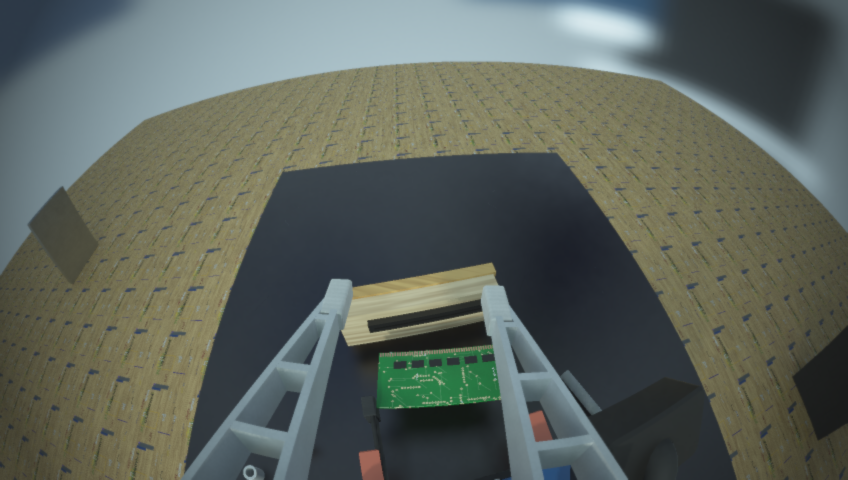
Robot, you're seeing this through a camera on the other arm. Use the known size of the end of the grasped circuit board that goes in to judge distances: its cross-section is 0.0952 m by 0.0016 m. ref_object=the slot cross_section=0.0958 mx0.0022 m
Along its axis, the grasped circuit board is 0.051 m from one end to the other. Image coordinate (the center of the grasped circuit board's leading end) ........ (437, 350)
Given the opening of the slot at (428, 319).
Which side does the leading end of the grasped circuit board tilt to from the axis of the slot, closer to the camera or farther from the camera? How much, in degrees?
farther, 10°
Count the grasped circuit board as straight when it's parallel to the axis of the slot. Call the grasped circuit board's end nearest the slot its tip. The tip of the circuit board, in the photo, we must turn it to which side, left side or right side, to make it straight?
left
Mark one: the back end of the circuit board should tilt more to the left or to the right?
right
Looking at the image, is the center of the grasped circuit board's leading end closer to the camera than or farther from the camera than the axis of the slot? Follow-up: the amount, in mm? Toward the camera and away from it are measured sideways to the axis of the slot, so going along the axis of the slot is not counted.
farther, 2 mm
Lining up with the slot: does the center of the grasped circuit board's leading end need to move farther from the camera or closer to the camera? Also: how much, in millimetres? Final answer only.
closer, 2 mm
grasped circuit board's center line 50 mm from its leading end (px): (442, 404)
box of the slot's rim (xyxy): [376, 308, 479, 329]
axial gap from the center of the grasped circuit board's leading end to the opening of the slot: 31 mm
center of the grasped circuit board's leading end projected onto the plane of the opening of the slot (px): (429, 320)
